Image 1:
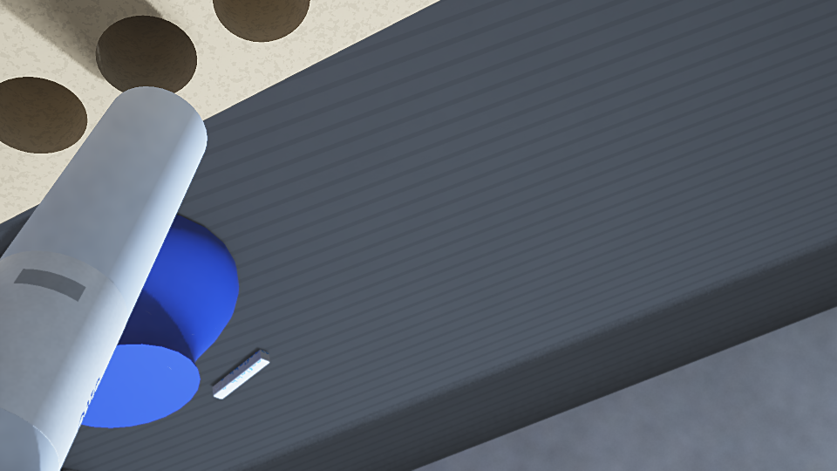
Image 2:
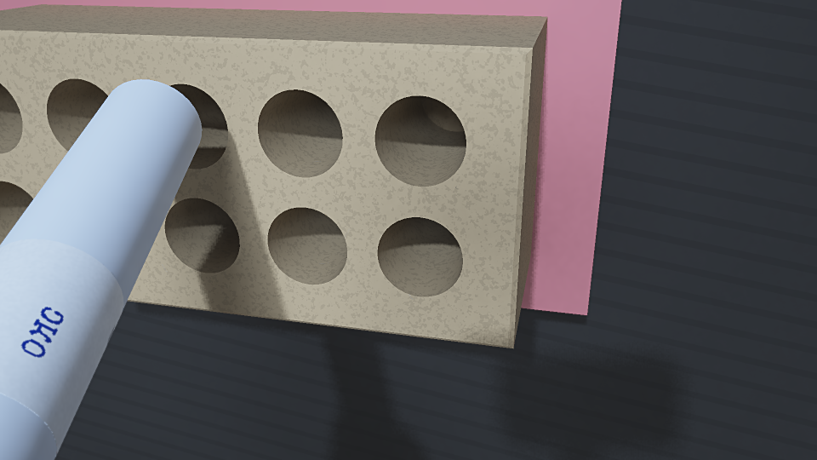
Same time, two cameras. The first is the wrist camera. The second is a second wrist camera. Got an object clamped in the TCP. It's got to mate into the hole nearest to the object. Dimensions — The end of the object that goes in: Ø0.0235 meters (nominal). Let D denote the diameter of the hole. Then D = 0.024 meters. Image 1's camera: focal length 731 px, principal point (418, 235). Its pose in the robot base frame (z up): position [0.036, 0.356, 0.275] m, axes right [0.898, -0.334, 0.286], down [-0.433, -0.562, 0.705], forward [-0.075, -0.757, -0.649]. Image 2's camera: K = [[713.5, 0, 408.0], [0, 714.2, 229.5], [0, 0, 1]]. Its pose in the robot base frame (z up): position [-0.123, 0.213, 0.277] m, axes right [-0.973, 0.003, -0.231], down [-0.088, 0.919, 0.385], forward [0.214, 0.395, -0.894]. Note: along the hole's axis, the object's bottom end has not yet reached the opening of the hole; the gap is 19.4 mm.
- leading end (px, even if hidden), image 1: (158, 128)
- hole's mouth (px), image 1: (147, 58)
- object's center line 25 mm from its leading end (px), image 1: (125, 187)
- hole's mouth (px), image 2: (187, 127)
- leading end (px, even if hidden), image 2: (154, 121)
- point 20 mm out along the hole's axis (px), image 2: (147, 148)
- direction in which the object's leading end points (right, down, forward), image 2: [0.01, -0.62, 0.79]
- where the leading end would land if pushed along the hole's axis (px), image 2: (193, 103)
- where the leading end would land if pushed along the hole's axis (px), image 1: (154, 83)

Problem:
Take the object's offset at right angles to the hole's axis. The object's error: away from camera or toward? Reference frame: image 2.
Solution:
Toward the camera.

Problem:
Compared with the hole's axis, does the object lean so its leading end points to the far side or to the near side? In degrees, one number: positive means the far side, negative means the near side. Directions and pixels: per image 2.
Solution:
5

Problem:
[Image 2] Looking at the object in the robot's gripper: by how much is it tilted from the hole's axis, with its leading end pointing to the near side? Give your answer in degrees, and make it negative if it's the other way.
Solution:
-5
